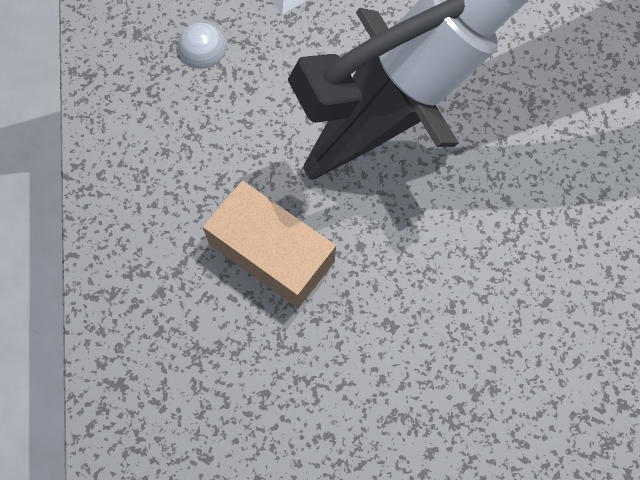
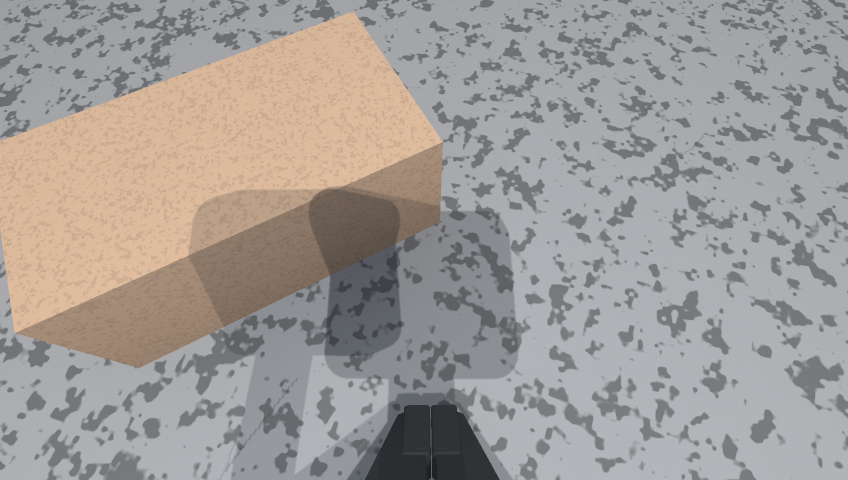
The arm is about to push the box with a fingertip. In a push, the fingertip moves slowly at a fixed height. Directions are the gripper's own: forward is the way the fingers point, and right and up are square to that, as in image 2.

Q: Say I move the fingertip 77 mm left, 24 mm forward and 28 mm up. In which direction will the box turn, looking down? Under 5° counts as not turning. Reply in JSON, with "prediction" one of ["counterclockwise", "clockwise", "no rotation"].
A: {"prediction": "clockwise"}

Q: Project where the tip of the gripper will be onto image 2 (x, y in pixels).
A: (153, 279)

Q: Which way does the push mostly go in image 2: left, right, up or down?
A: left
